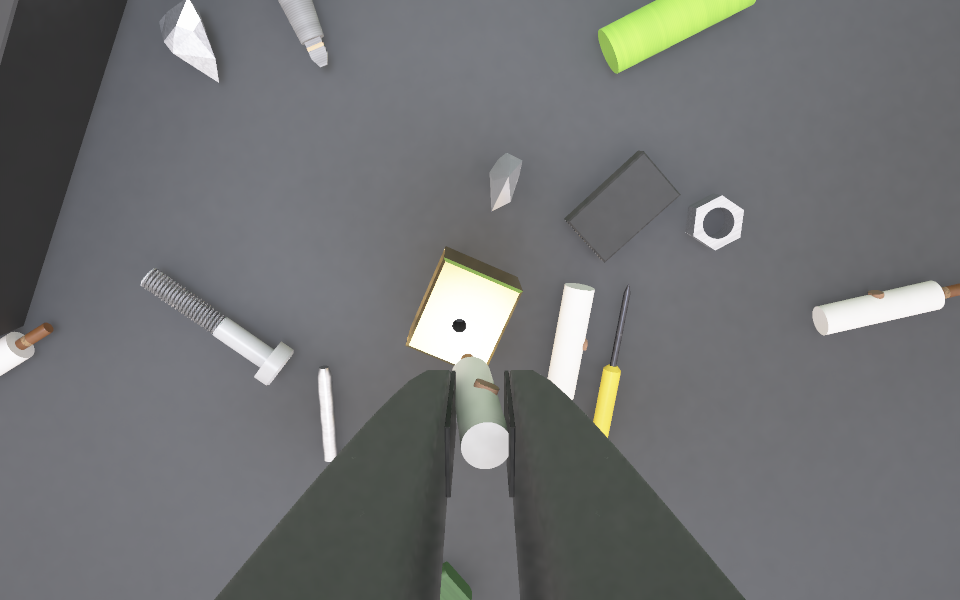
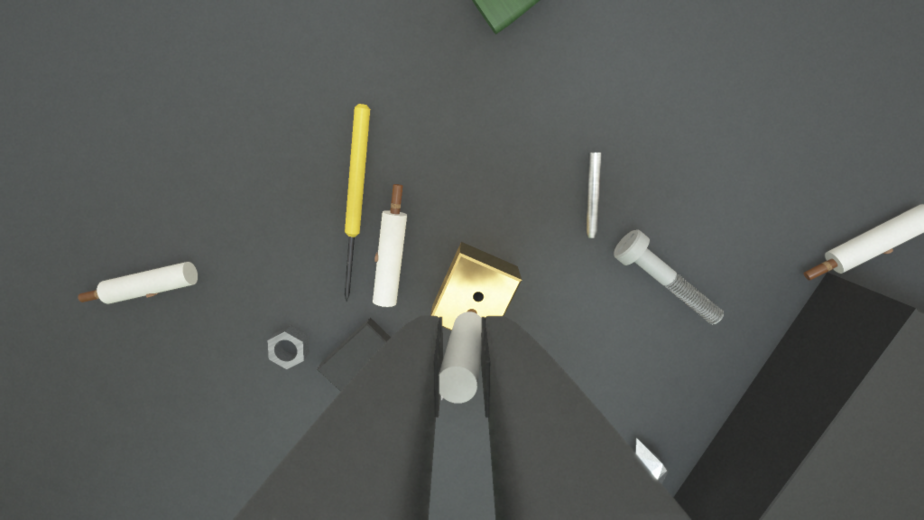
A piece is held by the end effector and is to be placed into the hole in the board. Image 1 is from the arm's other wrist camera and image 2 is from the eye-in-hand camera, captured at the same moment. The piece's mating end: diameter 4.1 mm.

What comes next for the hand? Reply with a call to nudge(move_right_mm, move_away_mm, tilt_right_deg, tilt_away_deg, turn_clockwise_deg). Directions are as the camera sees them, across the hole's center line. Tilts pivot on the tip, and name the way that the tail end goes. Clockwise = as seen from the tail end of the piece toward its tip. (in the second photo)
nudge(2.5, 2.4, 4, 0, 0)
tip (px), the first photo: x=467, y=360
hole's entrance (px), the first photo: x=459, y=325
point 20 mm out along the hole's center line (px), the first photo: x=458, y=345
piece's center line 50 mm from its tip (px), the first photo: x=485, y=439
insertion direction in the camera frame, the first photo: [-0.02, -0.25, 0.97]
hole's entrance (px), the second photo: x=478, y=296
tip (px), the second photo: x=471, y=313
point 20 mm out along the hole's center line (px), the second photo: x=478, y=313
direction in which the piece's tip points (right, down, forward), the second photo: [0.09, -0.25, 0.96]
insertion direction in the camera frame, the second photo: [0.02, -0.25, 0.97]
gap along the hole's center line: 26 mm
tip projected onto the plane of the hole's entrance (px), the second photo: x=472, y=291
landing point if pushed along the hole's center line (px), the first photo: x=467, y=332
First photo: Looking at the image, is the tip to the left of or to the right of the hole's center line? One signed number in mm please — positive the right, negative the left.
2
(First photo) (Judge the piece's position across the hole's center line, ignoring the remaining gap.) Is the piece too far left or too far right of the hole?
right
